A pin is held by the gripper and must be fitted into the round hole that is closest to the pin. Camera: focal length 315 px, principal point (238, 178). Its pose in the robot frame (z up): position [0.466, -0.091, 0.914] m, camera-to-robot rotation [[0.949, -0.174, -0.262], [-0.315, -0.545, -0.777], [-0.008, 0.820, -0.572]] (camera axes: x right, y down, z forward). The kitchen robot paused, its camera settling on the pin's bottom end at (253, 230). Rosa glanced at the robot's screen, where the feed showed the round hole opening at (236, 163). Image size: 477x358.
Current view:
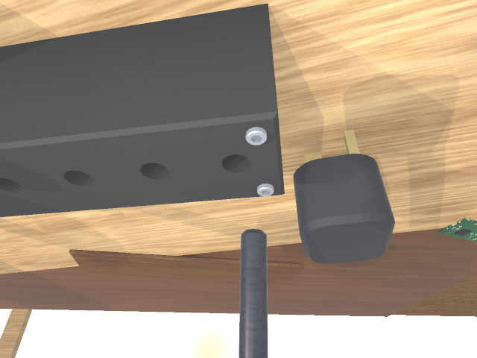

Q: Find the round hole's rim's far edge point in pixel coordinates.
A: (236, 172)
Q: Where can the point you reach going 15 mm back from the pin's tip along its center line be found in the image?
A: (253, 296)
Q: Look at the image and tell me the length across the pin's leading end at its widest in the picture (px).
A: 17
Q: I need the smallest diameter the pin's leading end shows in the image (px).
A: 3
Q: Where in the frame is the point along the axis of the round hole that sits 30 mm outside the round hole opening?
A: (234, 276)
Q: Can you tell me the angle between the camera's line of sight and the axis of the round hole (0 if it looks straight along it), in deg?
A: 52
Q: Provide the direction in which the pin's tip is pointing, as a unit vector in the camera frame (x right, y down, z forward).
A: [0.02, -0.94, 0.35]
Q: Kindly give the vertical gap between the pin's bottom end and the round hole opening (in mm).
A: 17
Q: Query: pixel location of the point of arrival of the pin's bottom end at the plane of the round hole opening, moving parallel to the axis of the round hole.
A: (252, 173)
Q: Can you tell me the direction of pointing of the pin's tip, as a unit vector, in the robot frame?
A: [0.09, 0.23, -0.97]
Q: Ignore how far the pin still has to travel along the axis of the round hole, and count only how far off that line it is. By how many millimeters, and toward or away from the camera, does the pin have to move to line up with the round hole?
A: 4 mm toward the camera.
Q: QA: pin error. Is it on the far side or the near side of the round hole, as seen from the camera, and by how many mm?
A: Far side, 4 mm
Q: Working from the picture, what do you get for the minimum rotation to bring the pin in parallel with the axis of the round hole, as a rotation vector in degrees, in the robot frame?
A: [-14, 5, 0]
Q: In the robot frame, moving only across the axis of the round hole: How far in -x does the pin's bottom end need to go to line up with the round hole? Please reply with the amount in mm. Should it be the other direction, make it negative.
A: 3
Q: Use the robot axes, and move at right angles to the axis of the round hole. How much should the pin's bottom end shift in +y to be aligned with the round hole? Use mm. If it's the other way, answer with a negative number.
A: 5
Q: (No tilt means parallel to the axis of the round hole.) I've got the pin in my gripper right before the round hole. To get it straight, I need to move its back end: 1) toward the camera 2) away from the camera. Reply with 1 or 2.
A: 1
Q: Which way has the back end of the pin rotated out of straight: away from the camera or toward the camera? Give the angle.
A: Away from the camera, 15°
